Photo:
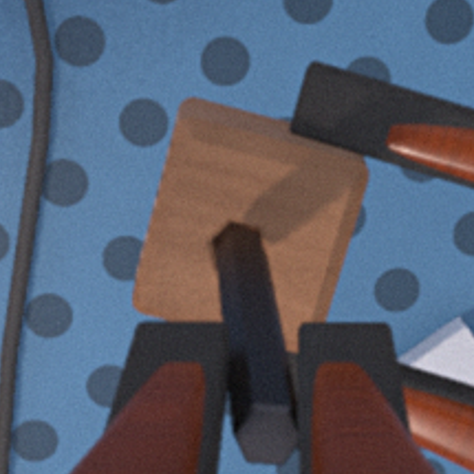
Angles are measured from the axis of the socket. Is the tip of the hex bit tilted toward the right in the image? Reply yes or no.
no

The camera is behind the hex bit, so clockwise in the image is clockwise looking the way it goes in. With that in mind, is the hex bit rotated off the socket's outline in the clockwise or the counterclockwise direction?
It's rotated off in the counterclockwise direction.

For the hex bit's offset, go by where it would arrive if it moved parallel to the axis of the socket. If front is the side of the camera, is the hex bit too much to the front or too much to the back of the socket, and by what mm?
Too much to the front, 1.1 mm.

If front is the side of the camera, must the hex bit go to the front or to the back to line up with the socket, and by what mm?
To the back, 1.1 mm.
